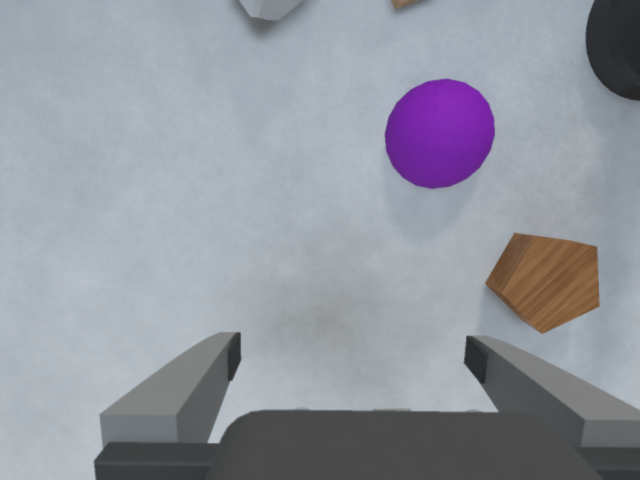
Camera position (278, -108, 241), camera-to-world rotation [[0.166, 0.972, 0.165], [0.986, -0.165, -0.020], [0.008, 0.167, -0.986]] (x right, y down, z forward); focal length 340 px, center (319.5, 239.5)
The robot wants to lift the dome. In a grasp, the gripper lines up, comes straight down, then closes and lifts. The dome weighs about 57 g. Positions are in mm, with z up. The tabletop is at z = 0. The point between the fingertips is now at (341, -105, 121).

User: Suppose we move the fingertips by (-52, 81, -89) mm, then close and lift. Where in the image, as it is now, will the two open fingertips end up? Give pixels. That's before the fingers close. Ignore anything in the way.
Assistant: (386, 176) and (526, 179)

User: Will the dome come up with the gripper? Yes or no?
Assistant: No
